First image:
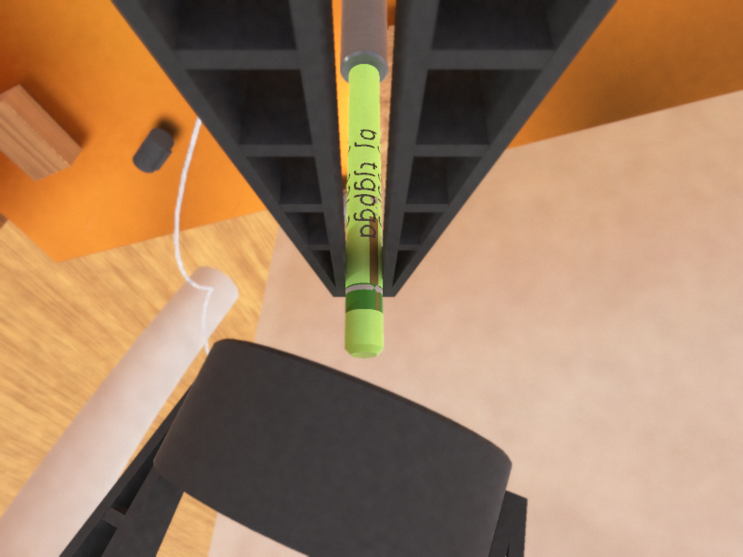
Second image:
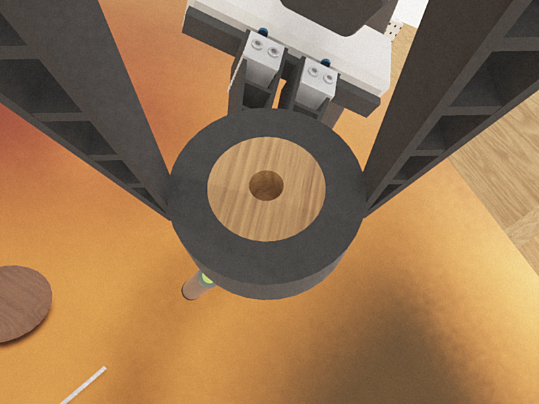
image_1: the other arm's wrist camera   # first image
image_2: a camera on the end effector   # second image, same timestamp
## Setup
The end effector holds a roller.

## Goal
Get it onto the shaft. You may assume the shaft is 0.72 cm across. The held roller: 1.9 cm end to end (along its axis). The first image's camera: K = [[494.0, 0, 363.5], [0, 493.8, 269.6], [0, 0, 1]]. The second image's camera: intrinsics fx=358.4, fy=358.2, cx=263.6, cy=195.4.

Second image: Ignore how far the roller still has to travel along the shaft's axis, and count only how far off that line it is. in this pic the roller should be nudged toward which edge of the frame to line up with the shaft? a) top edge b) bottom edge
b
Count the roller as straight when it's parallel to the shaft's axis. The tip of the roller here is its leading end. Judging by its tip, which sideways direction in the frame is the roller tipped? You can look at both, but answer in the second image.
Right
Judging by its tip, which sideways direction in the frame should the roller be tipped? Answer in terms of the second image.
Left
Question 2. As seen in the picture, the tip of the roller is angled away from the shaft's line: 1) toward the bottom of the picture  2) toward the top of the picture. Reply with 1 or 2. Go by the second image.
1
